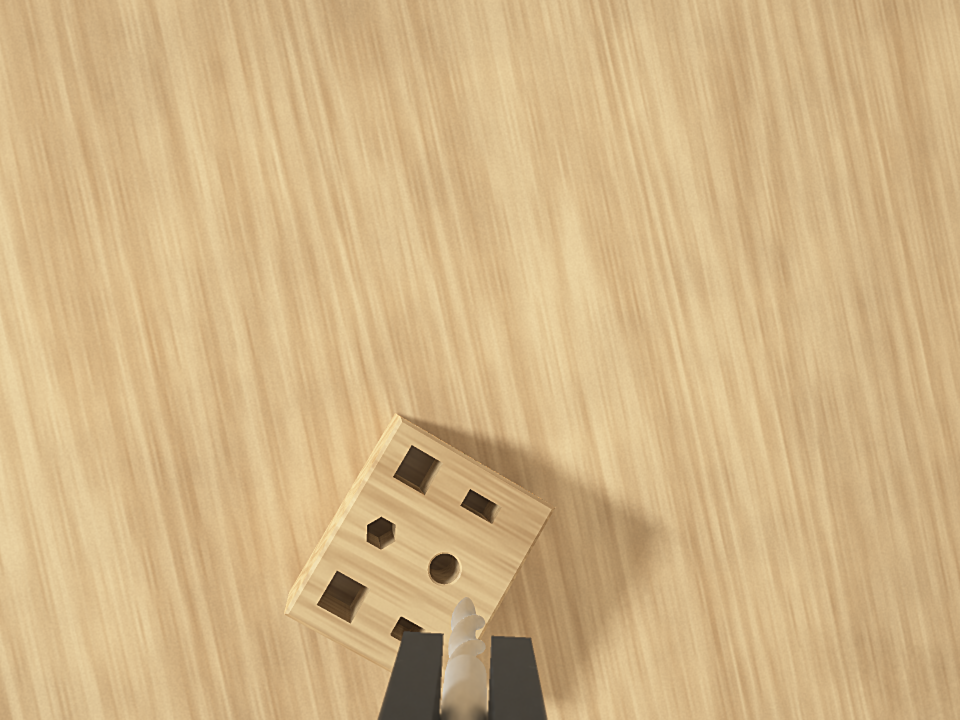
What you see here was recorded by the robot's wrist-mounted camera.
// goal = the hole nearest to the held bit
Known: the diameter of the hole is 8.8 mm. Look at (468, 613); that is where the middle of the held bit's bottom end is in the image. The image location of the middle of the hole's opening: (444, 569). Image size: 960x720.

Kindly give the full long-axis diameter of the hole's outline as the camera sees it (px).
31 px
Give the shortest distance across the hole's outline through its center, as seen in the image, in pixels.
30 px
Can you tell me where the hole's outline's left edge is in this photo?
(429, 569)
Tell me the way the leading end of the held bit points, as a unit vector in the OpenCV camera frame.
[0.00, 0.01, 1.00]
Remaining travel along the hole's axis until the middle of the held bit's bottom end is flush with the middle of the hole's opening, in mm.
Can't tell exactly when looking along the axis: probably 30 to 59 mm. A side view would help.
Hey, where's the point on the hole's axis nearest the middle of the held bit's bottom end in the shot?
(469, 615)
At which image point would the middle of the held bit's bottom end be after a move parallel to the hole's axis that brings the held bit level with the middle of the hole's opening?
(444, 567)
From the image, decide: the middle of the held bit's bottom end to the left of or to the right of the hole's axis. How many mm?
left, 0.2 mm
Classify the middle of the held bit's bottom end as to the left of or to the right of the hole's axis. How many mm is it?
left, 0.2 mm
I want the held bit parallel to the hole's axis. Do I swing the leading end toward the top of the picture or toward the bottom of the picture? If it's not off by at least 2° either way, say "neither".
neither
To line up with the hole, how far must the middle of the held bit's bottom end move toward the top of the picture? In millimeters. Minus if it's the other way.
-0.5
